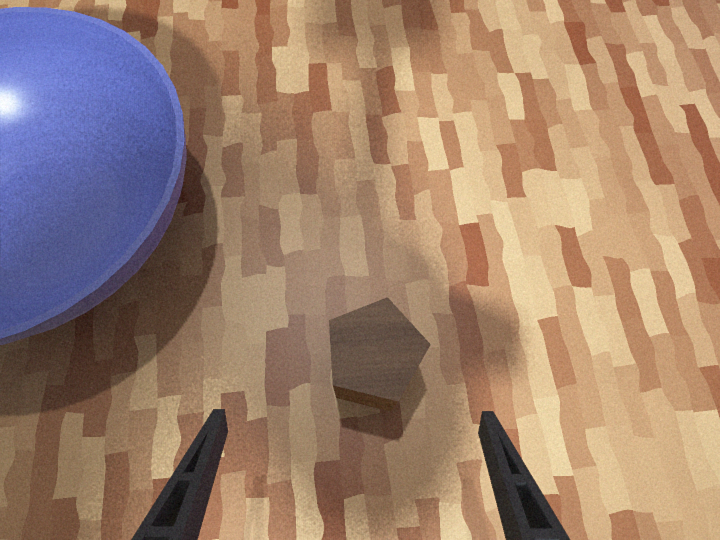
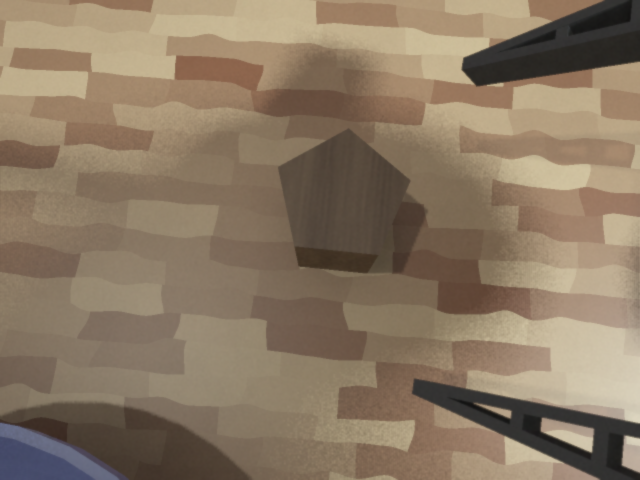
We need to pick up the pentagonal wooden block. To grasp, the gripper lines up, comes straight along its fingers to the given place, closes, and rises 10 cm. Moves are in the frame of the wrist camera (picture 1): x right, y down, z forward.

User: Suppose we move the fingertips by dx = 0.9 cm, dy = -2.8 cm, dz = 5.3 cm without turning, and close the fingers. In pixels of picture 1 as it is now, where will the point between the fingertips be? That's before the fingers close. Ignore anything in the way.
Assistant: [377, 315]

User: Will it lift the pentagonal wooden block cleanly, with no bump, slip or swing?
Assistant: Yes

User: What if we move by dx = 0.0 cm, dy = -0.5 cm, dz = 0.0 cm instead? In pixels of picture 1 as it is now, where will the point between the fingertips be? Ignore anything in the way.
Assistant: [353, 405]

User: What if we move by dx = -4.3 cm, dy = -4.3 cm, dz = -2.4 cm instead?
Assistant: [187, 284]

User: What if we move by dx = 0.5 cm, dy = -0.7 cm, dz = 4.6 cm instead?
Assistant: [367, 368]

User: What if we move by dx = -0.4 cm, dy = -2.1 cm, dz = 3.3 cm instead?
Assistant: [343, 337]

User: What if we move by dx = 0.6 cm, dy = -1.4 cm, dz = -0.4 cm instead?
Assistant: [374, 377]

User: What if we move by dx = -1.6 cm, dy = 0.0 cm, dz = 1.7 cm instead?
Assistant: [308, 406]

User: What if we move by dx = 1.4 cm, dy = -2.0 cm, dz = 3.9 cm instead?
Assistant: [390, 339]
